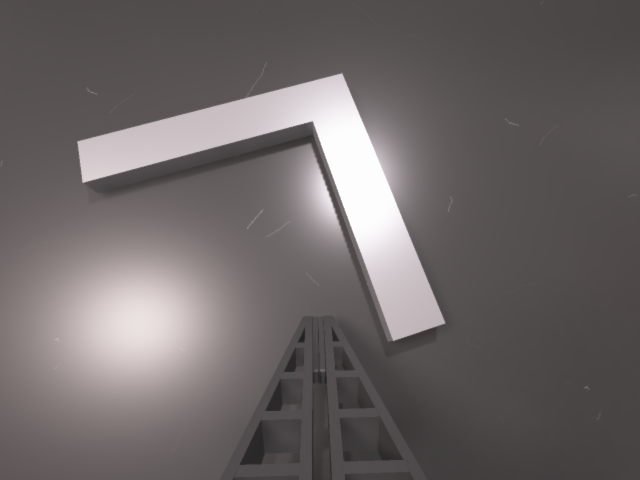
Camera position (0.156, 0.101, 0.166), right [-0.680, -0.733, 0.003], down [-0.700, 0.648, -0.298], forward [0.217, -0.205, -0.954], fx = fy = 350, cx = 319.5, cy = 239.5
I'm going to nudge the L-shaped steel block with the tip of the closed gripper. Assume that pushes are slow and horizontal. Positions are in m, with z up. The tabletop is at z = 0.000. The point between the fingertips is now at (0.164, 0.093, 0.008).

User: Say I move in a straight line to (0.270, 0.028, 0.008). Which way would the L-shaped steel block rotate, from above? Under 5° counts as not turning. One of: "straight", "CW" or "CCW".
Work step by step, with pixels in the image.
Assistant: The push goes from (318, 321) to (274, 92).
In the image, it goes mostly up.
The center of mass is at (286, 168).
The push's line passes through the center of mass.
Pushing up, through the center of mass, slides it with almost no turn.
Answer: straight
